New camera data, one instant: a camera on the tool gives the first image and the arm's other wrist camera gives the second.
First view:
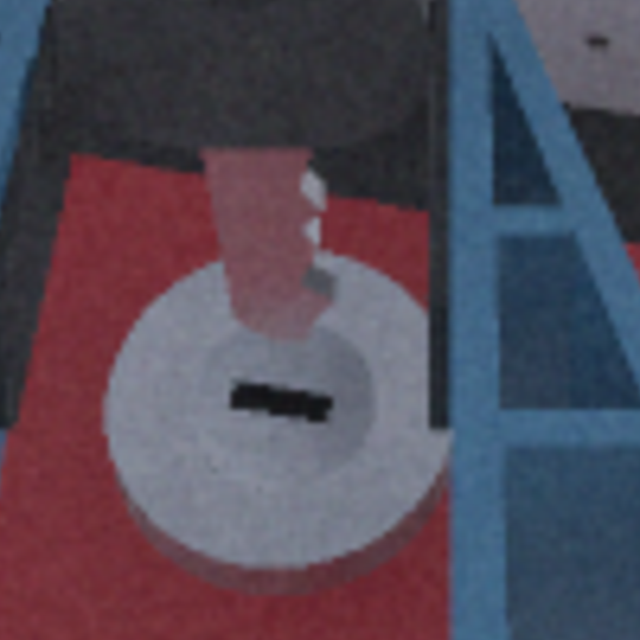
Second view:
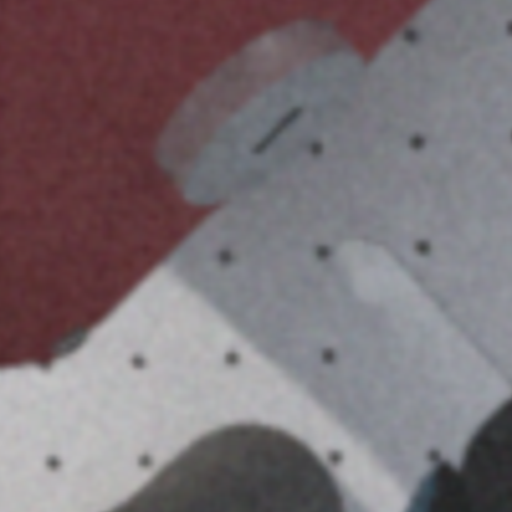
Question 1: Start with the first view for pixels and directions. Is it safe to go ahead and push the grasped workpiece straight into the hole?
Not yet. Roll the grasped workpiece 11° clockwise, as seen from its rear end. Move the grasped workpiece 1.2 mm left and 2.2 mm to the far side. Then slide it straight in.
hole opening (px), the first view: x=281, y=402
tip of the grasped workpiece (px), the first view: x=291, y=329
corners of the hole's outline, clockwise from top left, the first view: x=234, y=379, x=334, y=396, x=328, y=424, x=227, y=407
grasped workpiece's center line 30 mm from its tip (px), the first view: x=249, y=57
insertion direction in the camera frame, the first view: [0.00, 0.59, 0.81]
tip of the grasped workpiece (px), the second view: x=346, y=244
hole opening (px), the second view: x=277, y=130
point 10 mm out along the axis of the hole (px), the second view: x=339, y=202
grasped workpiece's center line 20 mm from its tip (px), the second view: x=477, y=388
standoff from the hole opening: 14.1 mm
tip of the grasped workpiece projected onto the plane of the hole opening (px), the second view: x=257, y=141
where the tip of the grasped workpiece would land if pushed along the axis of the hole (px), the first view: x=302, y=430
